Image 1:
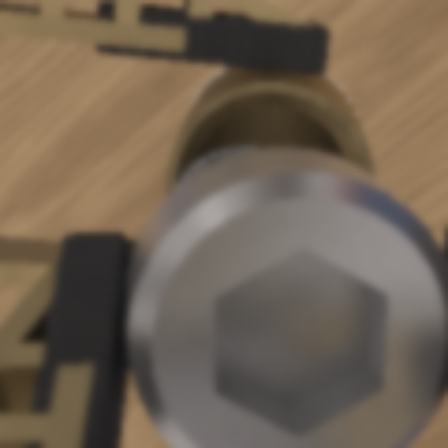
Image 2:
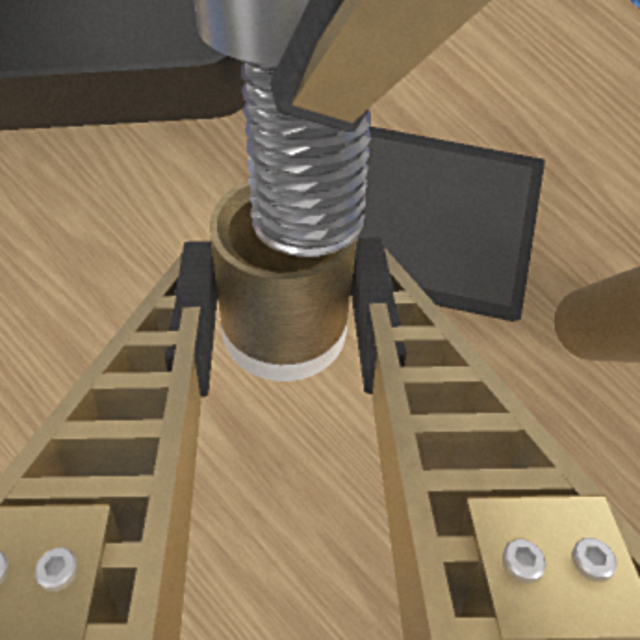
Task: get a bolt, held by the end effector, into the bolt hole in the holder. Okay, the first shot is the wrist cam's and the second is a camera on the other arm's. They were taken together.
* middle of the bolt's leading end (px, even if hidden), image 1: (242, 220)
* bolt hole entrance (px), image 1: (270, 186)
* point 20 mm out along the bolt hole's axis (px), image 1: (269, 222)
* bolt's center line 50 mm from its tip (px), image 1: (300, 341)
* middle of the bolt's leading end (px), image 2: (308, 222)
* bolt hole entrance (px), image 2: (283, 222)
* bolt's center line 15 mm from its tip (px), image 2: (307, 148)
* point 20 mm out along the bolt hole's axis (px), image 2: (284, 133)
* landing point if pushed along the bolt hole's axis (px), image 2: (307, 234)
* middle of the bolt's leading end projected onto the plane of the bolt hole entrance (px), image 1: (242, 215)
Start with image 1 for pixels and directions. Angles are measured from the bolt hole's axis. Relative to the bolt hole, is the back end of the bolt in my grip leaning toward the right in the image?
Yes
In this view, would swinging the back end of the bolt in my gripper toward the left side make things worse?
No
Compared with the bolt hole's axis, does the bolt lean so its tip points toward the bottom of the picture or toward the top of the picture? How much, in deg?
down, 1°
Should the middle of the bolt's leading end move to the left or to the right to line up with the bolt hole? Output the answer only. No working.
right
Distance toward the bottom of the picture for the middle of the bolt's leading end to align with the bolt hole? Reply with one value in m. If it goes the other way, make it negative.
-0.0038
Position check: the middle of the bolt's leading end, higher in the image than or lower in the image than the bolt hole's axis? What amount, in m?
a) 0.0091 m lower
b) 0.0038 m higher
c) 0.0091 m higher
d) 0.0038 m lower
d
